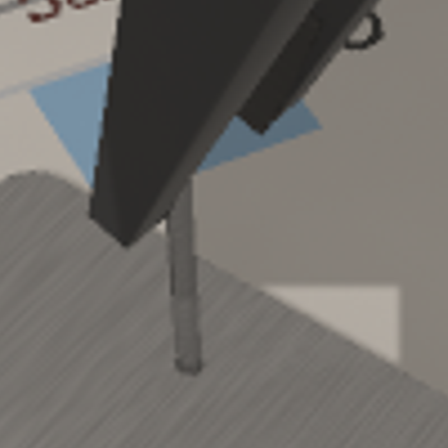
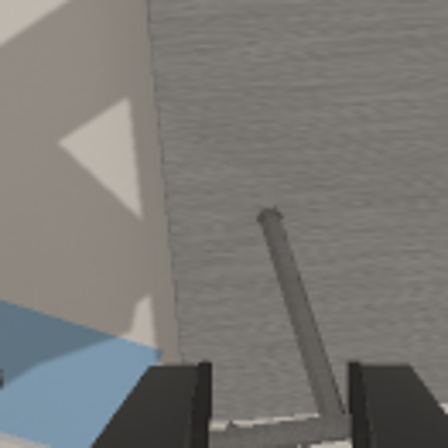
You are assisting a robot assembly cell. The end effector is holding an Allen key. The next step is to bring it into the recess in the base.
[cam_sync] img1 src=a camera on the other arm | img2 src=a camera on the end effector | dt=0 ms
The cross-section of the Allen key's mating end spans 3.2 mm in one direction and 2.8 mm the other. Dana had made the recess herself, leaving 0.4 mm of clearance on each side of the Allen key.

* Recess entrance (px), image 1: [189, 363]
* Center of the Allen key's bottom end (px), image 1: [188, 356]
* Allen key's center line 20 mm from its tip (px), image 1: [182, 262]
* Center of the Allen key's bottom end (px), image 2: [271, 224]
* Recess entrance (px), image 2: [269, 218]
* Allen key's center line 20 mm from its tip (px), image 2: [298, 306]
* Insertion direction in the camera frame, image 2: [-0.07, -0.44, 0.90]
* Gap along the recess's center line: 1.6 mm
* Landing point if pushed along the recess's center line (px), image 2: [270, 218]
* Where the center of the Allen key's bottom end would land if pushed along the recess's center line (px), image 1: [188, 364]
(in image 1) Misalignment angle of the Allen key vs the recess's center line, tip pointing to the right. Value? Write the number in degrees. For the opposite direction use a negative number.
3.6
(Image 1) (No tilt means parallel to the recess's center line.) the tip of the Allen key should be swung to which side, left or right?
left
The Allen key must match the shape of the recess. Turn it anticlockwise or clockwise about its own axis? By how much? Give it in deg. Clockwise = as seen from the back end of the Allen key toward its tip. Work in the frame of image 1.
Unclear from this view: somewhere between 31.0° clockwise and 10.0° anticlockwise. I'd look again from closer, or from another side.
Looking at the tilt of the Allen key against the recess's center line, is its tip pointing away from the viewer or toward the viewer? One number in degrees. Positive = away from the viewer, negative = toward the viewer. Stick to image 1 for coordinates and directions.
5.1
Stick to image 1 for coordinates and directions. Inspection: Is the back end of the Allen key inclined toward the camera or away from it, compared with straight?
The back end is inclined 5.1° toward the camera.
